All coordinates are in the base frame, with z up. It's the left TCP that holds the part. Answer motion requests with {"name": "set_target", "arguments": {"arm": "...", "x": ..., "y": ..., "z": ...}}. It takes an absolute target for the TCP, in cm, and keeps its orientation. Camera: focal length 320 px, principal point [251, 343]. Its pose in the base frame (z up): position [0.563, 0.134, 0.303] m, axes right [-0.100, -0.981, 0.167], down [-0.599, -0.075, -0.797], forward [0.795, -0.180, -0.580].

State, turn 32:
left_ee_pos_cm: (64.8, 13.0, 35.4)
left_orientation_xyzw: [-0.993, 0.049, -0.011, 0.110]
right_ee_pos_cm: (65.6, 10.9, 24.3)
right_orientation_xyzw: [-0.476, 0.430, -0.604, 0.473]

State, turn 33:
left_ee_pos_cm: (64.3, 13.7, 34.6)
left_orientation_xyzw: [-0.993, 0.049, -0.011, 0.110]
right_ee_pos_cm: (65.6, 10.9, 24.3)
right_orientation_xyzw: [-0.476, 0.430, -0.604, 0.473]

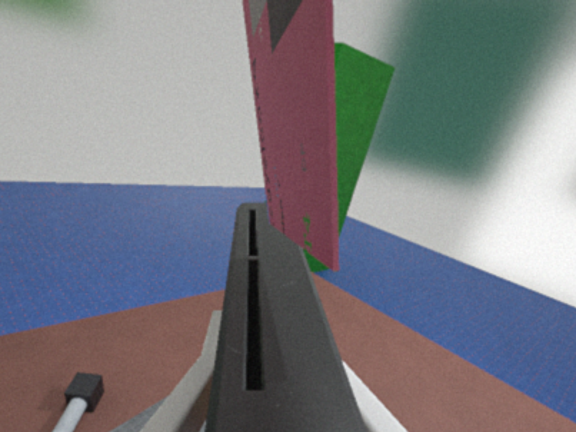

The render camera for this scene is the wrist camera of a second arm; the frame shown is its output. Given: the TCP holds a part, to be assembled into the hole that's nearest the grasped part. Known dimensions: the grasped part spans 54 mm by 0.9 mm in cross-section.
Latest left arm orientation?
[-0.993, 0.049, -0.011, 0.110]
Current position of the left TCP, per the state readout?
(64.3, 13.7, 34.6)
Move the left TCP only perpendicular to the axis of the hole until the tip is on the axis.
{"name": "set_target", "arguments": {"arm": "left", "x": 63.9, "y": 14.6, "z": 34.4}}
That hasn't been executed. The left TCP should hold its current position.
{"name": "set_target", "arguments": {"arm": "left", "x": 64.3, "y": 13.7, "z": 34.6}}
